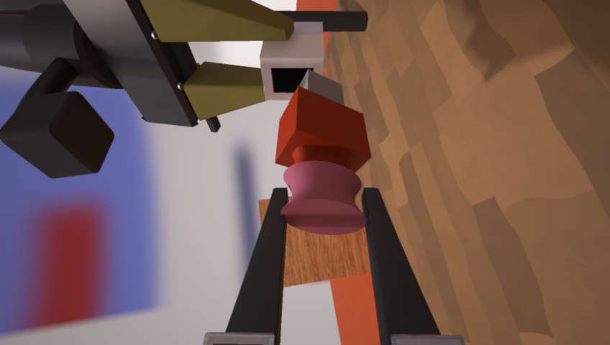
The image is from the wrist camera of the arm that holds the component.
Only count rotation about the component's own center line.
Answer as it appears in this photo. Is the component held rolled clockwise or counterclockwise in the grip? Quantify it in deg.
clockwise, 27 degrees
